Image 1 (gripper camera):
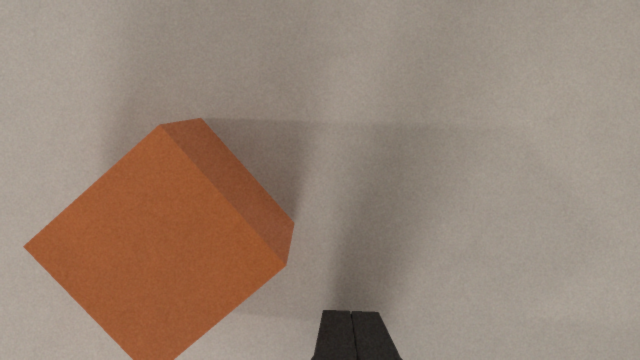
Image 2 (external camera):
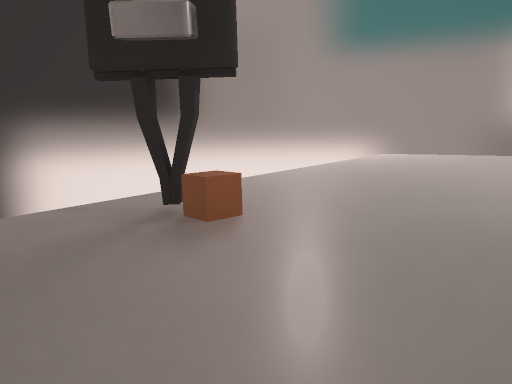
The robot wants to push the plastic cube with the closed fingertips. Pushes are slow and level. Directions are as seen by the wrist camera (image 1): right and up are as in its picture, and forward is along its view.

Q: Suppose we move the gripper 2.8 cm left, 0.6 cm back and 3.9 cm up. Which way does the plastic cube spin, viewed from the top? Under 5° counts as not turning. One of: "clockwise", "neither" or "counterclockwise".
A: counterclockwise
